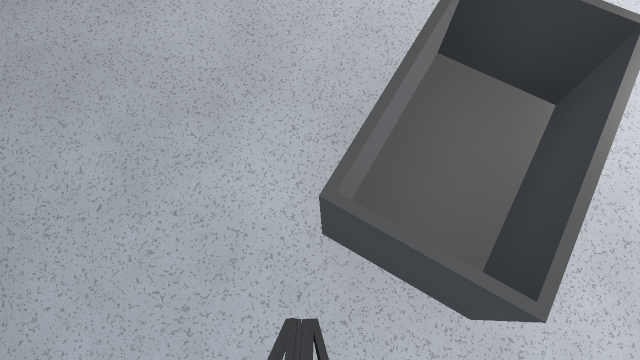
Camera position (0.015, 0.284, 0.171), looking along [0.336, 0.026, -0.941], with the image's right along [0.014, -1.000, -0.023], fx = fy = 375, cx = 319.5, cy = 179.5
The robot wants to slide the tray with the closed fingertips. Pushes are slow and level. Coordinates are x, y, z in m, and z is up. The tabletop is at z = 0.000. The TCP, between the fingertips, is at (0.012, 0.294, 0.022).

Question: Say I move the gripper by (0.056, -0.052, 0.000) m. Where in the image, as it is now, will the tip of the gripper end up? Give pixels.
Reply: (429, 181)

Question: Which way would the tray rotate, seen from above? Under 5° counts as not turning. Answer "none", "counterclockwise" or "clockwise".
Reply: none

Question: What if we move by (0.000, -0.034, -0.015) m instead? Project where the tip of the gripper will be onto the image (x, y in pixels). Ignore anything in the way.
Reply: (387, 323)

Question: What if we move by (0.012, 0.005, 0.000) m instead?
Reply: (288, 289)

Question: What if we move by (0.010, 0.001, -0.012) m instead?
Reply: (302, 296)

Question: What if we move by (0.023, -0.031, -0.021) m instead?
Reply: (376, 268)

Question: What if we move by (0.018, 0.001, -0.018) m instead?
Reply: (304, 277)
